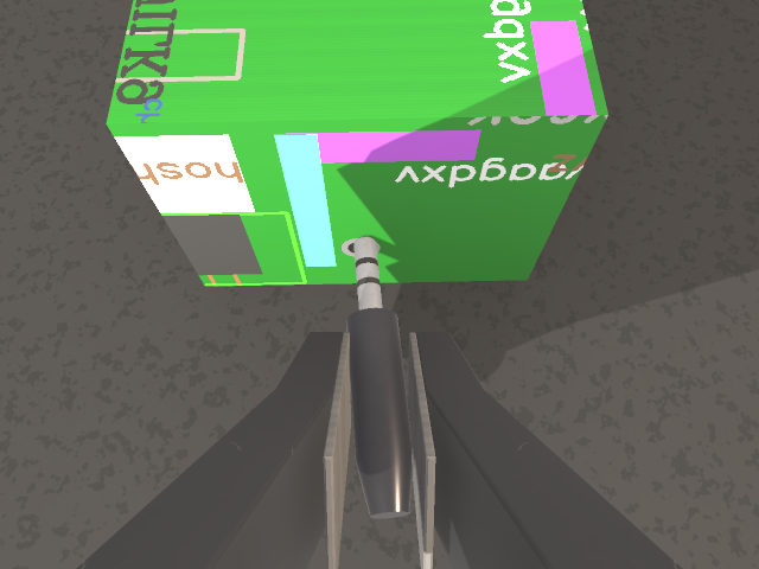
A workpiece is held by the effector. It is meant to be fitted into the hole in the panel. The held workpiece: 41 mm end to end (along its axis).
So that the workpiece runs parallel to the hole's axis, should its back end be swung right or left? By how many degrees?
left, 4°
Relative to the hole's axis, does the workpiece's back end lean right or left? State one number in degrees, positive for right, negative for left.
+4
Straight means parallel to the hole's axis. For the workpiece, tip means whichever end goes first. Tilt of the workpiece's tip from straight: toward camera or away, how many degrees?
Away, 4°
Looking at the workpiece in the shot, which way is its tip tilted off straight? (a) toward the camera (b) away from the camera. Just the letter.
b
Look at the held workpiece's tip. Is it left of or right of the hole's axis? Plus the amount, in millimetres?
right, 0.6 mm
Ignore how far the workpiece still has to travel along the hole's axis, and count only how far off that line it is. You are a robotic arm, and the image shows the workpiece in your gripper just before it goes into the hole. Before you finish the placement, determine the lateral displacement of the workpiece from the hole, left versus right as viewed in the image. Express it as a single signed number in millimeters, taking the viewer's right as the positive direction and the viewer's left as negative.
+0.6 mm
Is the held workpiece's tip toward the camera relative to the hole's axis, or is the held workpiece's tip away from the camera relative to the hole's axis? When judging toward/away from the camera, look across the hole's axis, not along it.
toward
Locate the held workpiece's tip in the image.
[364, 240]
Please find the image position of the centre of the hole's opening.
[360, 247]
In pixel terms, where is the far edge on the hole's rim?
[360, 253]
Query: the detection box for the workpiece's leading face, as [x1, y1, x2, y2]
[356, 236, 372, 244]
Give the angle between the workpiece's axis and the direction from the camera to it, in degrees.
57°
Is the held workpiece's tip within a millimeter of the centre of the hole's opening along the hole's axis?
yes
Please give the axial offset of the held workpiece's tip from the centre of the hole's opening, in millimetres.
0.3 mm
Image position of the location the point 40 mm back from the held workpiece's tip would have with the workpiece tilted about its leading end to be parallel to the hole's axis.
[367, 507]
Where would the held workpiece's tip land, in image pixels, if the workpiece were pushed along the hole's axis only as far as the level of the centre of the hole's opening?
[364, 239]
